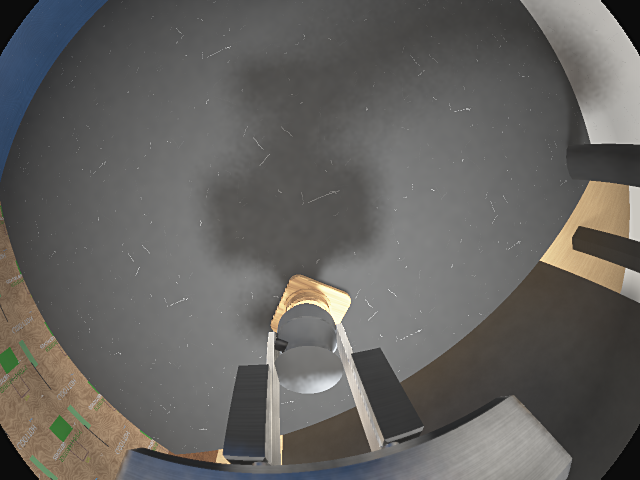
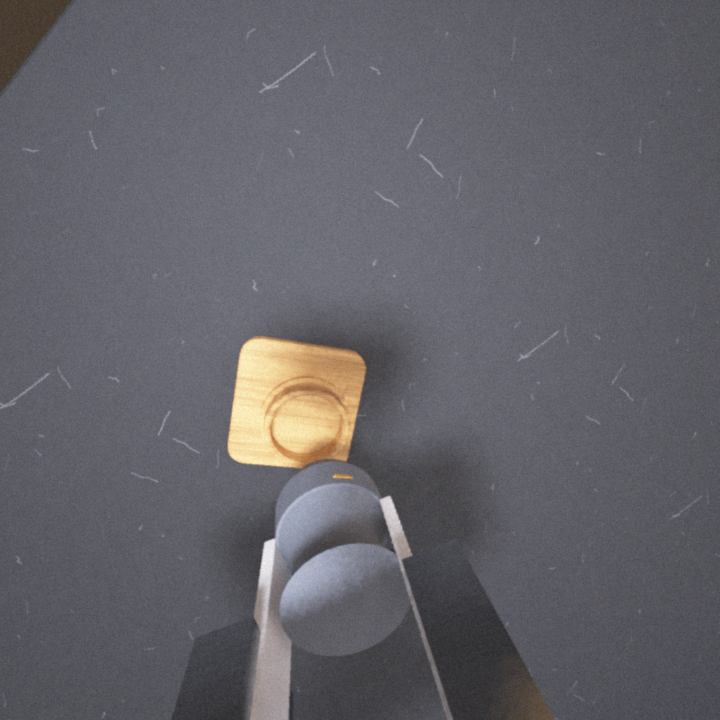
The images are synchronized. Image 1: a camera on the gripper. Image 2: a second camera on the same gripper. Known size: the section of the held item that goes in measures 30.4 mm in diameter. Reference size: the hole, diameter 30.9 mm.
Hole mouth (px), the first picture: (308, 317)
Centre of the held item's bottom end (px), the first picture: (306, 322)
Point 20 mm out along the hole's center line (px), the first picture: (309, 331)
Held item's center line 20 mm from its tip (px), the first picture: (307, 339)
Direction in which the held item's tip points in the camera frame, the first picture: [-0.06, -0.21, 0.98]
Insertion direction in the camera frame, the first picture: [-0.08, -0.21, 0.98]
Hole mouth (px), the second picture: (307, 430)
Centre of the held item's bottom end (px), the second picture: (325, 494)
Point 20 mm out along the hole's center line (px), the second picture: (310, 453)
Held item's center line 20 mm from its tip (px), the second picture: (333, 530)
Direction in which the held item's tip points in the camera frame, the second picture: [-0.21, -0.25, 0.95]
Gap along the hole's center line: 28 mm
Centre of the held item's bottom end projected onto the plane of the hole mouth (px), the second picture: (318, 456)
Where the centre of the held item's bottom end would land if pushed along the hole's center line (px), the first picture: (305, 302)
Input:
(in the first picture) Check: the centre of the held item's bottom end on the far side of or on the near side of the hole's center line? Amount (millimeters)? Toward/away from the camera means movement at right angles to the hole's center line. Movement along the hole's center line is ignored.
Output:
14 mm to the near side
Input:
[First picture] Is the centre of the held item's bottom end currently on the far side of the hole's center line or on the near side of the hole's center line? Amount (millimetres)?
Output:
14 mm to the near side
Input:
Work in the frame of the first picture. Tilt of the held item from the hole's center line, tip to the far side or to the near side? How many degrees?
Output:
0 deg
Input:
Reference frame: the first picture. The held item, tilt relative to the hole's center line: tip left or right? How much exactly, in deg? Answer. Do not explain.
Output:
1 deg right
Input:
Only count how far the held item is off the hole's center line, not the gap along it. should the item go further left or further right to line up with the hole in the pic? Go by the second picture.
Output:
further left
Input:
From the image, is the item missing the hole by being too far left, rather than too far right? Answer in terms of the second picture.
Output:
No
